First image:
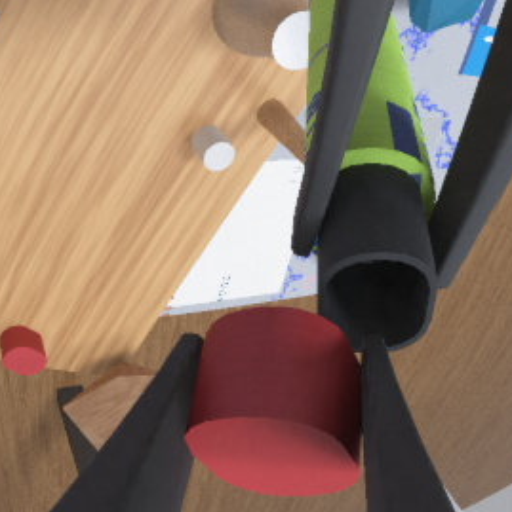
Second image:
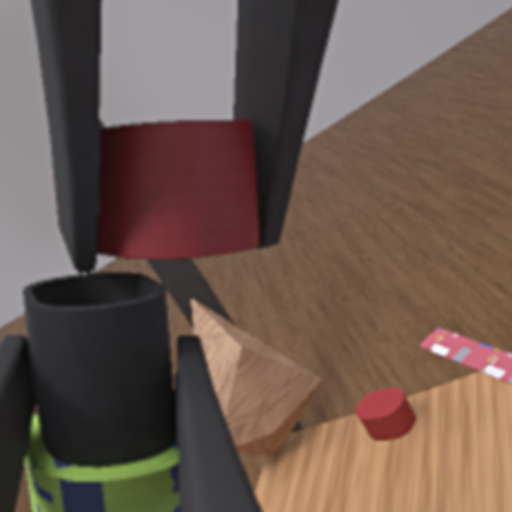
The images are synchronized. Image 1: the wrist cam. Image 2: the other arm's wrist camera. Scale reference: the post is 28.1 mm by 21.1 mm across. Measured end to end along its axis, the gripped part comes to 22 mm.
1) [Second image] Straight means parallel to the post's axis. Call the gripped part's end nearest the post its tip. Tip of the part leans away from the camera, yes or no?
No
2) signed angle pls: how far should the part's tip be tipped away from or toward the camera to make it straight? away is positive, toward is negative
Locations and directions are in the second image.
+2.7°
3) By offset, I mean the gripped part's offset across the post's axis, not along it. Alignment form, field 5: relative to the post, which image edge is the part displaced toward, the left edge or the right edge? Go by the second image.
Right edge
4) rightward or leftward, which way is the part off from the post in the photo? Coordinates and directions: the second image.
rightward
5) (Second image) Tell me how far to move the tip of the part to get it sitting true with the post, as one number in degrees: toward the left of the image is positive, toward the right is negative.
-2.1°
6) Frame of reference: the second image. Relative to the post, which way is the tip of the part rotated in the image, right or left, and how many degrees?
Left, 2.1 degrees
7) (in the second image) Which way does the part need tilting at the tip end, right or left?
Right
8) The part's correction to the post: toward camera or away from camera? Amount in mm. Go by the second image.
Toward camera, 15 mm.
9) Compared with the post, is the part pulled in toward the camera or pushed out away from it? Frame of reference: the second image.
Pushed out
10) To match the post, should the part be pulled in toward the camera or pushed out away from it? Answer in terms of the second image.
Pulled in
